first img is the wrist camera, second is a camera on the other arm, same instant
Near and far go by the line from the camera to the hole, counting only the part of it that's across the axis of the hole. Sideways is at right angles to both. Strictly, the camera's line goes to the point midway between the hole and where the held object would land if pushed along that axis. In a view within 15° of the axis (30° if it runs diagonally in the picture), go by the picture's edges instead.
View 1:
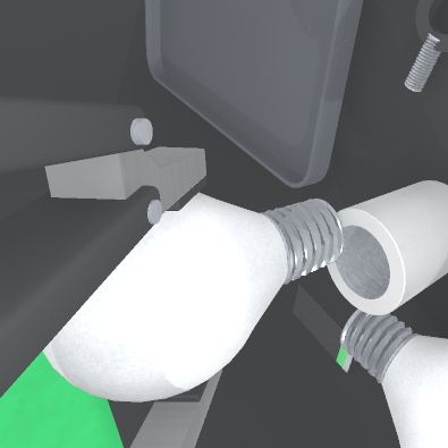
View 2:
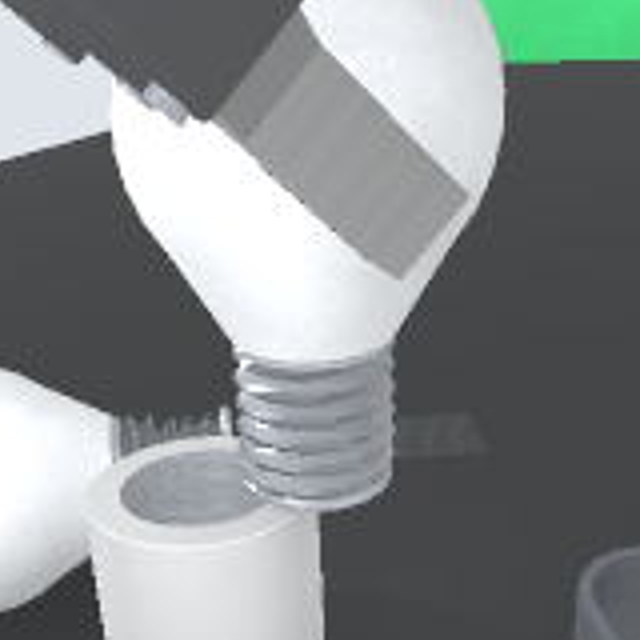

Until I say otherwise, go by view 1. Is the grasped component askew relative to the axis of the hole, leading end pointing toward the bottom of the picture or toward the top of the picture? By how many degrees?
down, 1.4°
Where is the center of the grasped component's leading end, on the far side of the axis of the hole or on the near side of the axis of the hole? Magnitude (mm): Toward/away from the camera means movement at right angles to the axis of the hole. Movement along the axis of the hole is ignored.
far side, 11.7 mm
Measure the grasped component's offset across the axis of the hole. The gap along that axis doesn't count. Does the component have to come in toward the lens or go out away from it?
in
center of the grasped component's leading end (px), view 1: (323, 230)
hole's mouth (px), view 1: (360, 262)
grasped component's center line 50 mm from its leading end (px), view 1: (193, 276)
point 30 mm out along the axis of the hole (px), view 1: (292, 297)
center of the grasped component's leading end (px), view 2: (316, 475)
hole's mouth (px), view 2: (199, 485)
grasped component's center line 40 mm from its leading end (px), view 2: (309, 243)
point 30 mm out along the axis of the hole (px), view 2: (181, 318)
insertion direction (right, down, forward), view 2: [0.08, 0.90, 0.43]
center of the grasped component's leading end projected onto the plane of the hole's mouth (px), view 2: (317, 479)
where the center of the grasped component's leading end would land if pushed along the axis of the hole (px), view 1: (324, 229)
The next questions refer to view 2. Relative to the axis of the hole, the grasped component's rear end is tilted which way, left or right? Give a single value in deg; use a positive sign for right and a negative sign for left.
0.9
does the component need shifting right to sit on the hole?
no
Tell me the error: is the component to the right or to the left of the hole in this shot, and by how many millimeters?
To the right, 20.0 millimeters
